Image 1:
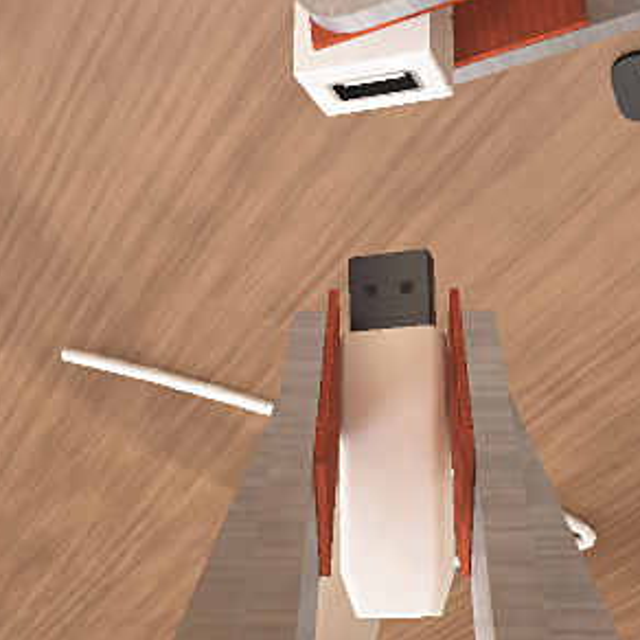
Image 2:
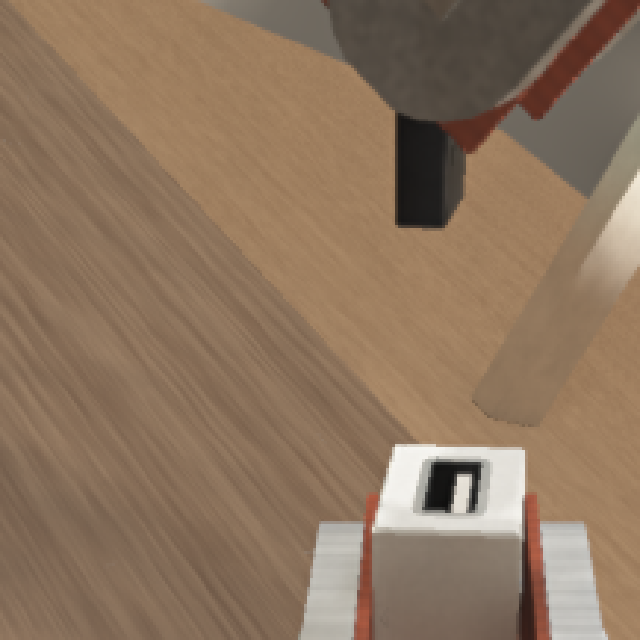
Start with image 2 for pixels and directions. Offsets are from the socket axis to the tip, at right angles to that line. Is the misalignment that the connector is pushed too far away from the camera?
No

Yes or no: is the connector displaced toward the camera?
Yes

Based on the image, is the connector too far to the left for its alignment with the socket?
Yes
